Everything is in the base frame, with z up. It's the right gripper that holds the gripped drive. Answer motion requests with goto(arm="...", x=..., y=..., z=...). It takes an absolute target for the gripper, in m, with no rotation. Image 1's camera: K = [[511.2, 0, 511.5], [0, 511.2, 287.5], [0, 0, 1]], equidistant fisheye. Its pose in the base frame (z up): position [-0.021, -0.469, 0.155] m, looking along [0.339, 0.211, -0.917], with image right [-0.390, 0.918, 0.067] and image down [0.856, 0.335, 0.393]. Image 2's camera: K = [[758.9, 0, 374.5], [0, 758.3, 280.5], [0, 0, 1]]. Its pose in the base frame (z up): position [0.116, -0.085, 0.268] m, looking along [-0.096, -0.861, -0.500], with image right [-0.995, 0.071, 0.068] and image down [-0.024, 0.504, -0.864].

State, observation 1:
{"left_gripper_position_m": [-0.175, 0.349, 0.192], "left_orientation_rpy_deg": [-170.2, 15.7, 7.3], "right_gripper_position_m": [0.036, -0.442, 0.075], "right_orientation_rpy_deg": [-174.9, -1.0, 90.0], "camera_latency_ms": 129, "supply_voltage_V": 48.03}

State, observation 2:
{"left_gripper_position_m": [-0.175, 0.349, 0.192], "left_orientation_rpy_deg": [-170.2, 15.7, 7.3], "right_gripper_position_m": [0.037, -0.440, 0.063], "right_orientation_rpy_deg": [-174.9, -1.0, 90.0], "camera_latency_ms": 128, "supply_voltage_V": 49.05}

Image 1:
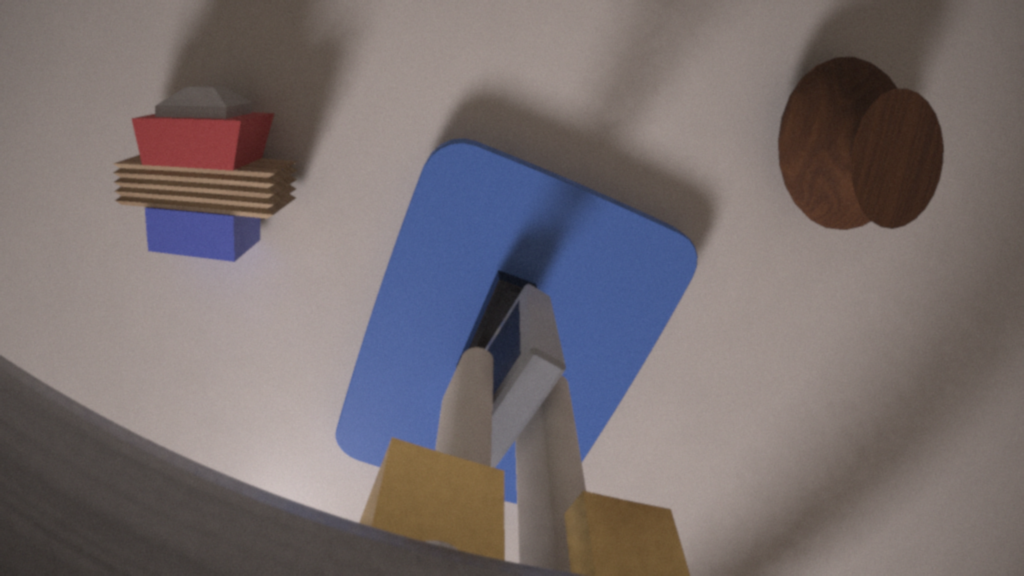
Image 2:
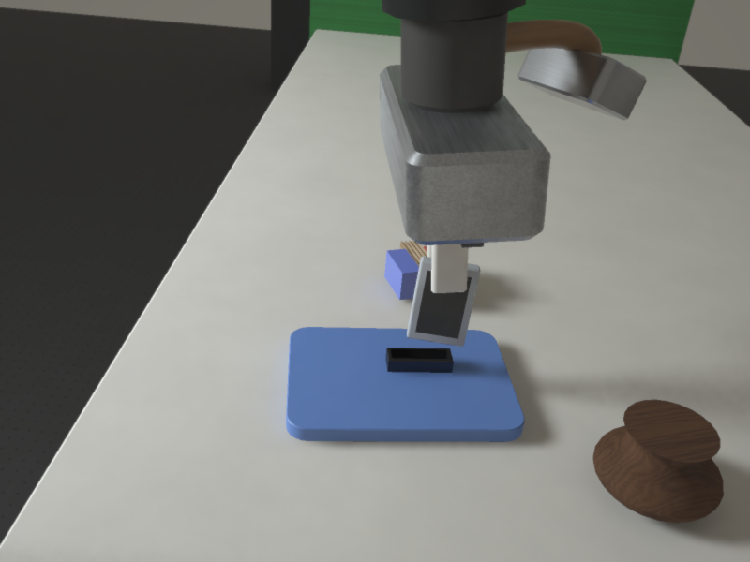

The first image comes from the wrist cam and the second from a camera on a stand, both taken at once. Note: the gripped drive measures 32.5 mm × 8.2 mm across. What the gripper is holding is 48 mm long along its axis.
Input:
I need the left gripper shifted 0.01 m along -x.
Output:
goto(arm="left", x=-0.185, y=0.349, z=0.192)
